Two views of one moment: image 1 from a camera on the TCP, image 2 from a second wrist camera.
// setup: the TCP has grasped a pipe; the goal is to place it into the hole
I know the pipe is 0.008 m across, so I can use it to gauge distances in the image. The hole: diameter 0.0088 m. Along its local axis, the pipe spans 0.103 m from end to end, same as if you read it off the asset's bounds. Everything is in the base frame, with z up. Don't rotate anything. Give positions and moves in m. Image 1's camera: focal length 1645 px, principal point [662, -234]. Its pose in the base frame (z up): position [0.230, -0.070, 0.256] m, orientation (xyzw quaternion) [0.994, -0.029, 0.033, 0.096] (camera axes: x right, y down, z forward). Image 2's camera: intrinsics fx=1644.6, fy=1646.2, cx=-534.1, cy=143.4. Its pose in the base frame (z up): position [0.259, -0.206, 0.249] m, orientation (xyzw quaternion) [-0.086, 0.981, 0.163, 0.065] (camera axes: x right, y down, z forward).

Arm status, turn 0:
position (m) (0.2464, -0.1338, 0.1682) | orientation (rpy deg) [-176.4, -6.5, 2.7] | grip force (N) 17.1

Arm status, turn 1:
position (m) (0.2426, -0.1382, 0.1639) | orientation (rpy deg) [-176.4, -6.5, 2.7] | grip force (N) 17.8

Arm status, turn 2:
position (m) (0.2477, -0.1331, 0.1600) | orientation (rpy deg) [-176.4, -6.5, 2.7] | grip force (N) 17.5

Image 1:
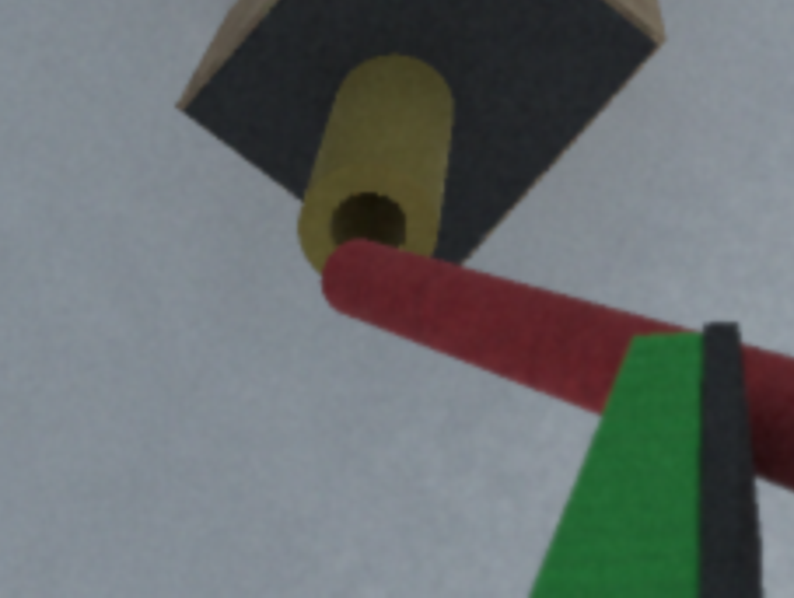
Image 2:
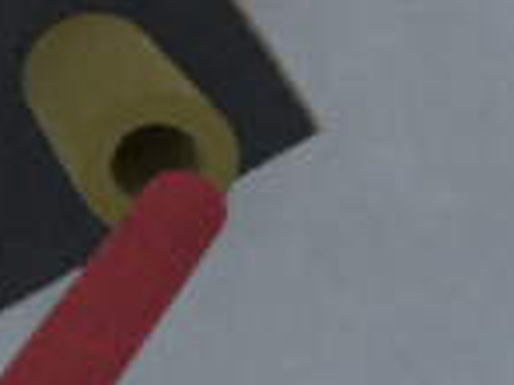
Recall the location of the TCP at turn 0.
(0.2464, -0.1338, 0.1682)

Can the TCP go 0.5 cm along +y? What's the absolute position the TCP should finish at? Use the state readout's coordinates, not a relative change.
(0.2477, -0.1281, 0.1600)
